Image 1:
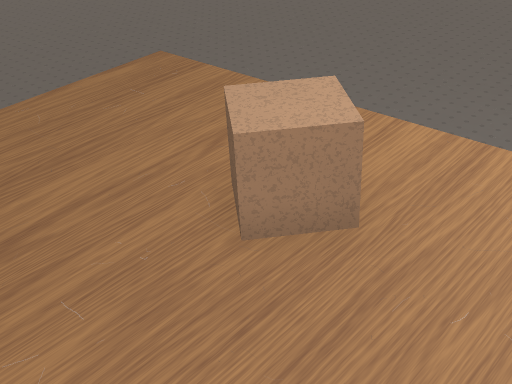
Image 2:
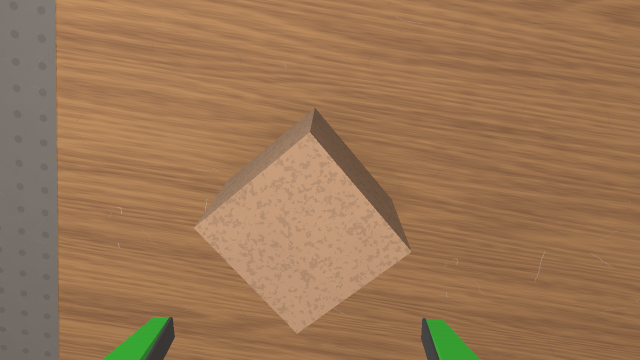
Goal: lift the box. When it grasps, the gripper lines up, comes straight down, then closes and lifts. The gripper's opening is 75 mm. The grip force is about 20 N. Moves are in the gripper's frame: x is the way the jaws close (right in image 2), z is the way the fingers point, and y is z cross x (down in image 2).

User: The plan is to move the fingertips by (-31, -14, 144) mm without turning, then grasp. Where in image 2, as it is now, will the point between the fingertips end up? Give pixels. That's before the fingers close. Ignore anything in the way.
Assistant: (260, 160)

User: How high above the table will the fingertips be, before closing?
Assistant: 77 mm

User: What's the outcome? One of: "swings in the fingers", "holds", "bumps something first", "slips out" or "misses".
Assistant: bumps something first

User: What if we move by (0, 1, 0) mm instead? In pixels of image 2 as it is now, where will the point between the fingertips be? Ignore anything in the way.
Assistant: (297, 330)
